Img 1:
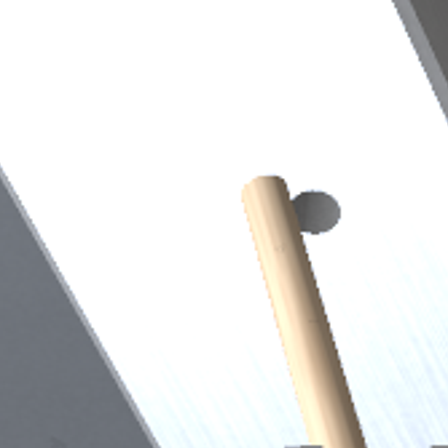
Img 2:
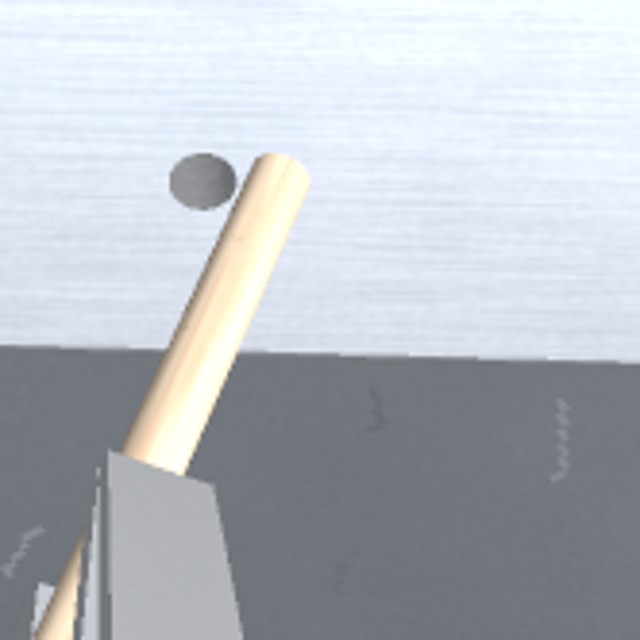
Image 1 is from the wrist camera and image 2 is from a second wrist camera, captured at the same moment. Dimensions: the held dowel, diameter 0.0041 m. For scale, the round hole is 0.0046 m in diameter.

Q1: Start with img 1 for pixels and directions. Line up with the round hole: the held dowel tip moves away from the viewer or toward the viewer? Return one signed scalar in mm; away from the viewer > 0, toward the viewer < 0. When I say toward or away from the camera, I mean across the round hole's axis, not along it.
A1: 3.3
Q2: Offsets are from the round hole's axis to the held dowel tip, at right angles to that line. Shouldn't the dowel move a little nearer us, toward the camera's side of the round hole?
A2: No
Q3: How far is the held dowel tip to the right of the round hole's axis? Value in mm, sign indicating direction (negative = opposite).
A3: -4.5
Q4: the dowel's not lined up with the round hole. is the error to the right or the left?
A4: to the left
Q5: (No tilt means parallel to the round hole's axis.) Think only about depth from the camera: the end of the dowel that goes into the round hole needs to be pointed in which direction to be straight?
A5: Away from the camera
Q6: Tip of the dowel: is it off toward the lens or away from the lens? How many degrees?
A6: Toward the lens, 11°
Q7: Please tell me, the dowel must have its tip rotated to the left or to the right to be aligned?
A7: To the right.
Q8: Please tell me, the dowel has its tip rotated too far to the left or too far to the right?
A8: Too far to the left.
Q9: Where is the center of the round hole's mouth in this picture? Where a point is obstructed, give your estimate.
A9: (314, 212)
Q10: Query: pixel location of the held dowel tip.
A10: (263, 191)
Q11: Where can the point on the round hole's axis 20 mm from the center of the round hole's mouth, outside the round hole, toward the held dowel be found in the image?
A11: (299, 359)
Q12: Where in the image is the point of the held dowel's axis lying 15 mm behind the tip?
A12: (303, 326)
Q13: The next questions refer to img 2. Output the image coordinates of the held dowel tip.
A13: (280, 176)
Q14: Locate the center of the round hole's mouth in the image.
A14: (202, 181)
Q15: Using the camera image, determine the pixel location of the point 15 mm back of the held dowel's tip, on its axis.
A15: (208, 336)
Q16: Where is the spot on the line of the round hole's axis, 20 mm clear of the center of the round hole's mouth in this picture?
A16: (201, 367)
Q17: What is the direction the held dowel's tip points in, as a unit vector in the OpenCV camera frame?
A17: [0.32, -0.54, 0.78]
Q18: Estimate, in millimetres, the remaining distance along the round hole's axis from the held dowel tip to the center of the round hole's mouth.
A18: 2.5 mm
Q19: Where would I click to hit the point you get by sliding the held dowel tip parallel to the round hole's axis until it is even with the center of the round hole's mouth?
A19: (279, 154)
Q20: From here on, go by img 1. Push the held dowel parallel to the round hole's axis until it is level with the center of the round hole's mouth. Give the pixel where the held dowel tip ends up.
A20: (266, 174)
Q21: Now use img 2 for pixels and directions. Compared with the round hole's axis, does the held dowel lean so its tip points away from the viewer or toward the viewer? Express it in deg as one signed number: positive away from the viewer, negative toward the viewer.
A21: -10
